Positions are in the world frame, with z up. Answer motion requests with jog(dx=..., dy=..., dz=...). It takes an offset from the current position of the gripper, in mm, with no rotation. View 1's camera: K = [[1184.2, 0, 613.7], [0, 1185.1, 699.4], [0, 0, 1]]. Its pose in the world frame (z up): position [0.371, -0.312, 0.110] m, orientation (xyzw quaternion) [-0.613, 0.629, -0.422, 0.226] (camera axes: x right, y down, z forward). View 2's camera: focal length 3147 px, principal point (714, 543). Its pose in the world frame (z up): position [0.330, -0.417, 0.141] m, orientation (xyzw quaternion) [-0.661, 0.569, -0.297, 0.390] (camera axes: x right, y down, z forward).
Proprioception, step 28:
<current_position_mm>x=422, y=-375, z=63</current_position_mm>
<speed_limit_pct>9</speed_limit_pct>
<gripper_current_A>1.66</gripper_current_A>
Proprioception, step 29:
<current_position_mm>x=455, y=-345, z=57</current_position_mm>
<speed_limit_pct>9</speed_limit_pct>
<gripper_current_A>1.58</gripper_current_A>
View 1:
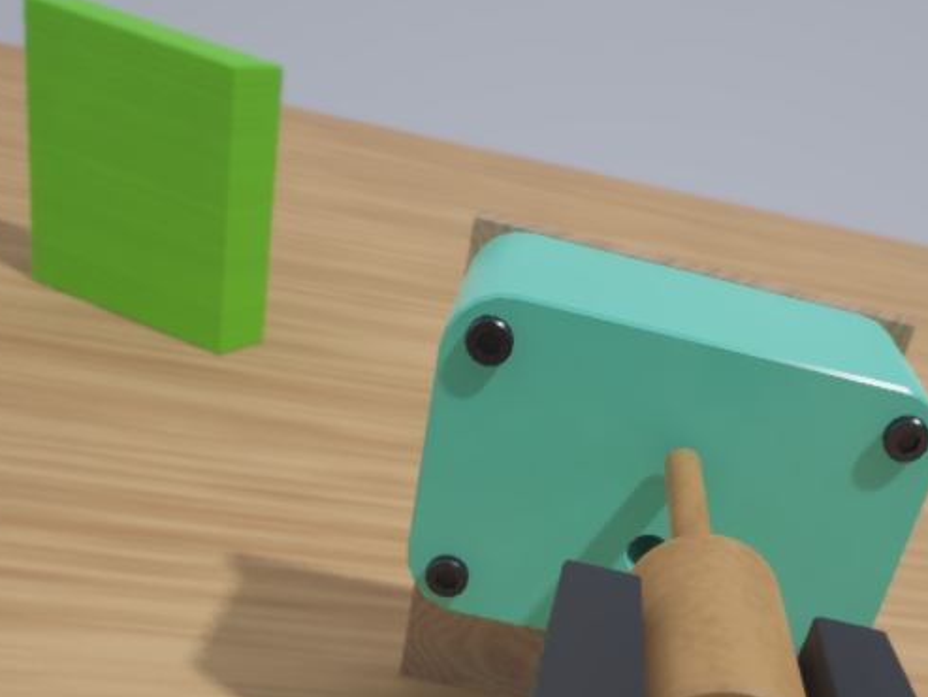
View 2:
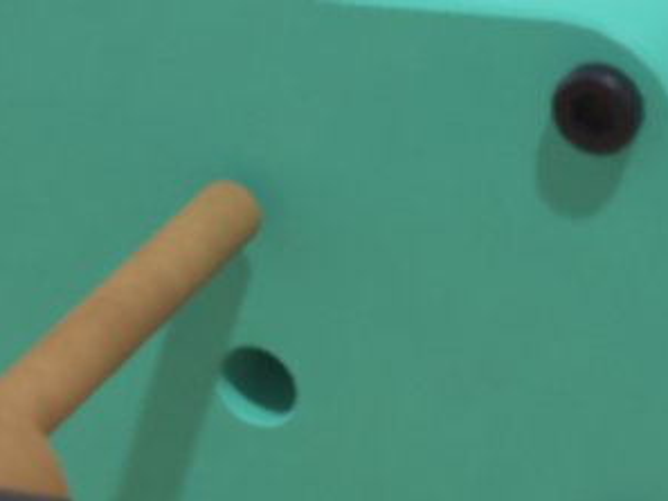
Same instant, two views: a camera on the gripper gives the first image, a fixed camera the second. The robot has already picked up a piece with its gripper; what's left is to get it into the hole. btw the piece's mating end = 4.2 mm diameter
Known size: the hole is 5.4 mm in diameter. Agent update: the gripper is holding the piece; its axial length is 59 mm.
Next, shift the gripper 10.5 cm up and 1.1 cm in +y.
jog(dx=0, dy=11, dz=105)
